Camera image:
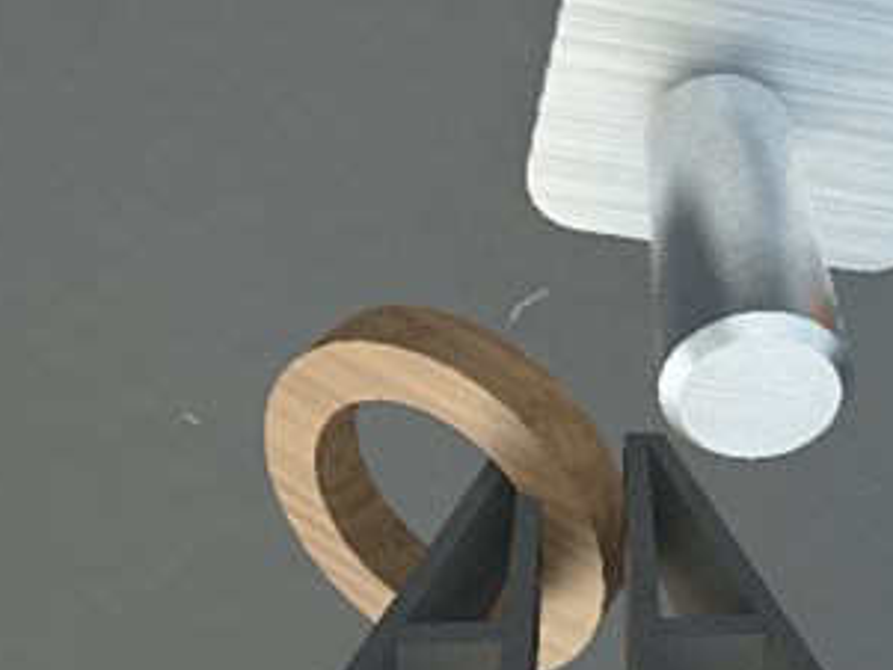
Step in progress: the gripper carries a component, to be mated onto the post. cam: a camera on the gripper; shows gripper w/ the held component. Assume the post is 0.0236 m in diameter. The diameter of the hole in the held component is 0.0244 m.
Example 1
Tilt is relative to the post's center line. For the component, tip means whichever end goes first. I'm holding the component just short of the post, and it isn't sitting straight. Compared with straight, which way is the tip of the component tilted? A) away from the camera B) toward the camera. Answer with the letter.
A

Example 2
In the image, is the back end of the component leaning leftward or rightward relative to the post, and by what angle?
Leftward, 28°

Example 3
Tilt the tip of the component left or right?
Left

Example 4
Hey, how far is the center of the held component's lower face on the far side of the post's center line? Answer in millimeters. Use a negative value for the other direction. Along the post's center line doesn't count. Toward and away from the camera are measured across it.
-17.1

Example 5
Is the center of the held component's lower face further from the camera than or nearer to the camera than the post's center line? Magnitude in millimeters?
Nearer, 17.1 mm

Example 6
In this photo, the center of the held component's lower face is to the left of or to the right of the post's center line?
Left

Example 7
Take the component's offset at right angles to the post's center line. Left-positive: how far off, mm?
31.1 mm

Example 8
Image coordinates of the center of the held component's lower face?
(462, 471)

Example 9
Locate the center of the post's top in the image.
(759, 399)

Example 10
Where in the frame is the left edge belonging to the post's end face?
(677, 403)

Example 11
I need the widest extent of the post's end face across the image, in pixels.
164 px

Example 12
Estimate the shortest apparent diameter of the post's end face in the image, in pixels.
118 px

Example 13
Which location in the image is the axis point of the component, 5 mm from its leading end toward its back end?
(430, 508)

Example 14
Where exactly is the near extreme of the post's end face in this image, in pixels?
(761, 337)

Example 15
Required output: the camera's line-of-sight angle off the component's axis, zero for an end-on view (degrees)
54°

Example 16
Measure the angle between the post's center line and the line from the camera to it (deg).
46°

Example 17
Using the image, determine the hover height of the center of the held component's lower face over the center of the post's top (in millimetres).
23.7 mm

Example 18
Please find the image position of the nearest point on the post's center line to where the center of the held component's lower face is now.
(786, 573)

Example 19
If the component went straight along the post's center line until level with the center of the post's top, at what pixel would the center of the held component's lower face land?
(483, 300)
